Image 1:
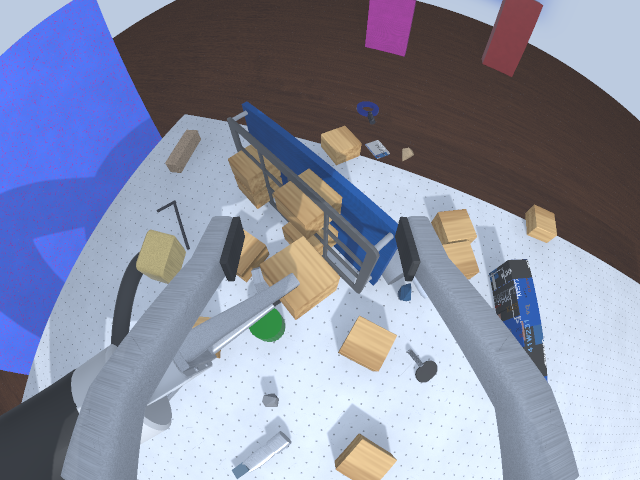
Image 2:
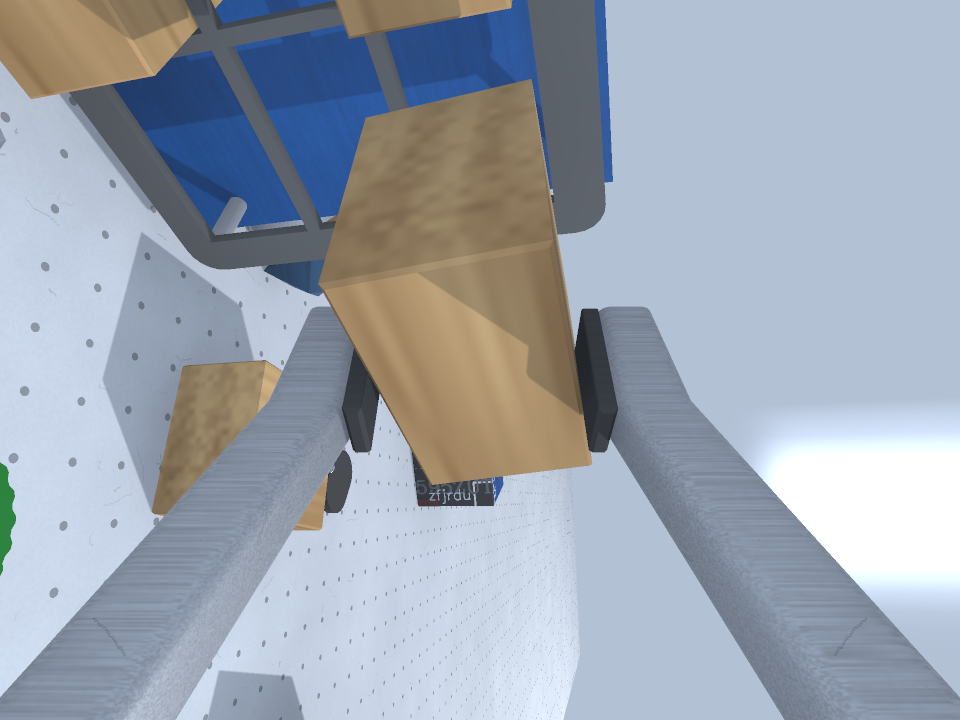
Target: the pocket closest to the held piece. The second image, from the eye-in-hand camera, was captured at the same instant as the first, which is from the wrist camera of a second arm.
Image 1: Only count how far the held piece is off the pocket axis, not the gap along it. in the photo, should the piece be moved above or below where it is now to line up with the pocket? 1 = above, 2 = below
1
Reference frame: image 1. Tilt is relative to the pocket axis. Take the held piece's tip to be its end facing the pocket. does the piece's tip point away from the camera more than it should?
yes
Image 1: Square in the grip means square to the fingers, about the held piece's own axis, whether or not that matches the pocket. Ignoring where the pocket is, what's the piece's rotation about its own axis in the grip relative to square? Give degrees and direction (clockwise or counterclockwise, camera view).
13° counterclockwise
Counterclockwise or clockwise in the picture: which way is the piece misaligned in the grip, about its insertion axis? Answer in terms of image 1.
counterclockwise
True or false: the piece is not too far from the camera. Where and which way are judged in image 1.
True
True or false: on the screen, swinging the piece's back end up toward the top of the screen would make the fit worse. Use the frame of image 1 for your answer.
True
